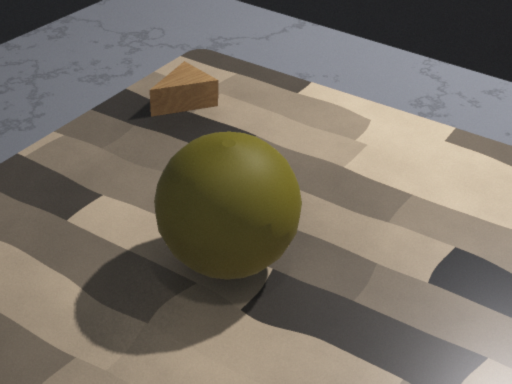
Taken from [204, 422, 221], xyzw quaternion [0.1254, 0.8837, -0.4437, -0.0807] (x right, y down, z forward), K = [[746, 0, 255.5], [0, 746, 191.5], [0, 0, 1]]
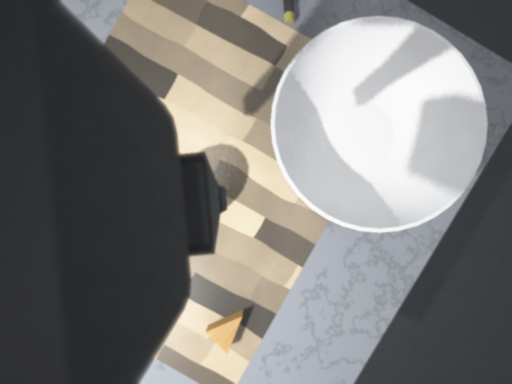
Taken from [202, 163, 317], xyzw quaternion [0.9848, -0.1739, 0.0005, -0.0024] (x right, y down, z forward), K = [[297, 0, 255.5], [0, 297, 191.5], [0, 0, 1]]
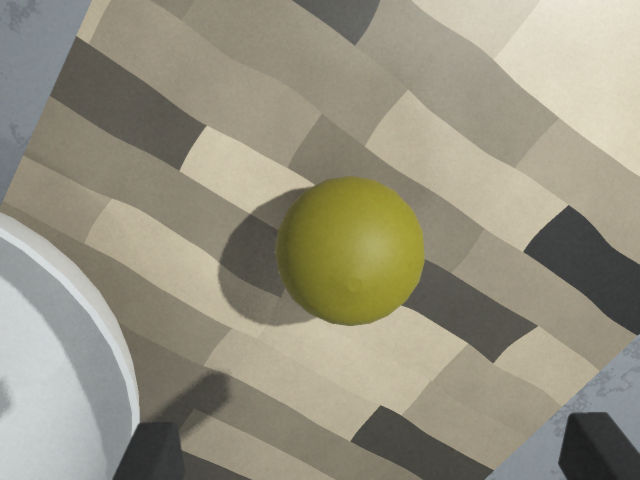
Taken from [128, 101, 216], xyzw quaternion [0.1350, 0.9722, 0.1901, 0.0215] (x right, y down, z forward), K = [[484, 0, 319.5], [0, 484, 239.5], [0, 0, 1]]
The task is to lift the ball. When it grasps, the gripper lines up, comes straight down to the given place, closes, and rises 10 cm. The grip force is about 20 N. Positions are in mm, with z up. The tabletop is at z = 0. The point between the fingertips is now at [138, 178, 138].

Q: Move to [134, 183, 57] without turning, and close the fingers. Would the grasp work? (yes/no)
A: no

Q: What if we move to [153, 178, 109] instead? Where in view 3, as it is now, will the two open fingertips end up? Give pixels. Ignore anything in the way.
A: [159, 374] and [455, 367]

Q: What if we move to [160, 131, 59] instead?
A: [127, 168] and [368, 162]

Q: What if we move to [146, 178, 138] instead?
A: [146, 455] and [523, 447]

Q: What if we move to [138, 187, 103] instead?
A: [225, 374] and [505, 367]

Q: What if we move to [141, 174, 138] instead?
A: [160, 435] and [544, 426]
